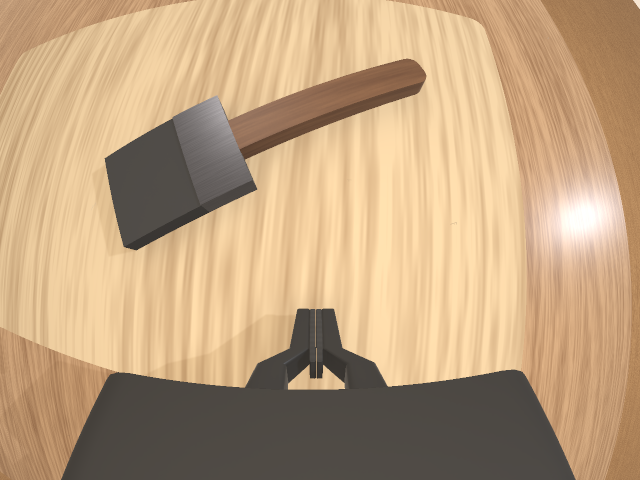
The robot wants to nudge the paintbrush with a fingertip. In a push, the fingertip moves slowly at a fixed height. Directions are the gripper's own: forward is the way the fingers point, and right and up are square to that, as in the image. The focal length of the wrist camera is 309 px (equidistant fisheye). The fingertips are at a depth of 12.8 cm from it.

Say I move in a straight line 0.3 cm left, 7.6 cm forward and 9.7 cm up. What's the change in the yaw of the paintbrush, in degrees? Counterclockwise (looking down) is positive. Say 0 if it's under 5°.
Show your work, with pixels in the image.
The push goes from (315, 318) to (309, 74).
In the image, it goes mostly up.
The center of mass is at (232, 141).
The push's line passes right of the center of mass.
Pushing up, right of the center of mass, turns it counterclockwise.
Answer: 22
